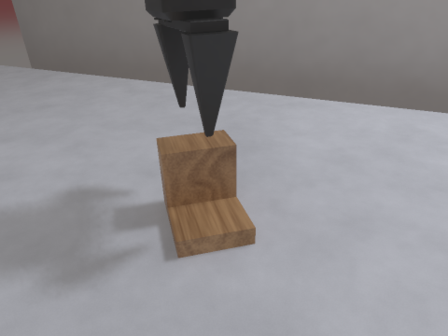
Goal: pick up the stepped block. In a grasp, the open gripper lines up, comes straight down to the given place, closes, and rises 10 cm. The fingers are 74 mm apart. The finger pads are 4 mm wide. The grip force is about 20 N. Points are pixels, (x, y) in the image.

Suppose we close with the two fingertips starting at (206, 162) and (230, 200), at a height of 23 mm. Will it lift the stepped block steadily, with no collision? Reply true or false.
true
